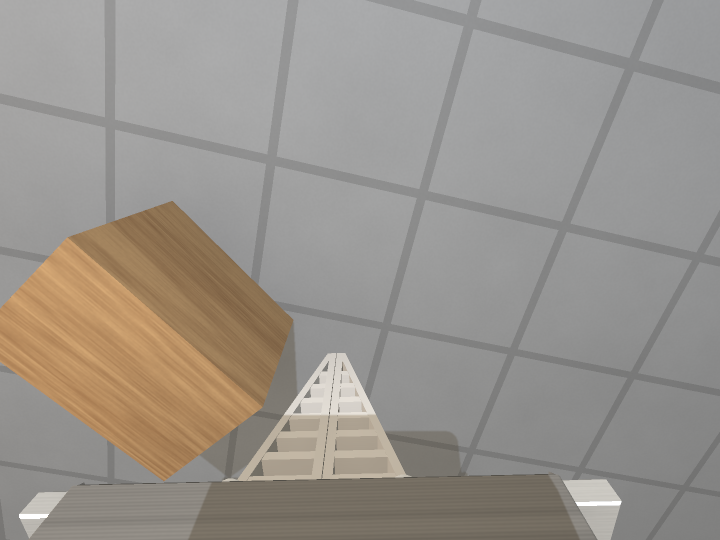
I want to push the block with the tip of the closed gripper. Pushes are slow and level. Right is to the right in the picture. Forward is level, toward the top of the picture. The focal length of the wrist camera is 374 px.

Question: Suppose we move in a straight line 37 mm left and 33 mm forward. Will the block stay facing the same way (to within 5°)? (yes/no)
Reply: no

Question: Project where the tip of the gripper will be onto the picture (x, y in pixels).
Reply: (224, 283)

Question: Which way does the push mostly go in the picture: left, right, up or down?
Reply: left

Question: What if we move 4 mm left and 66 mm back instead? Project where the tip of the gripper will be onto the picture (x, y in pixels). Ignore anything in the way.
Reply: (331, 498)
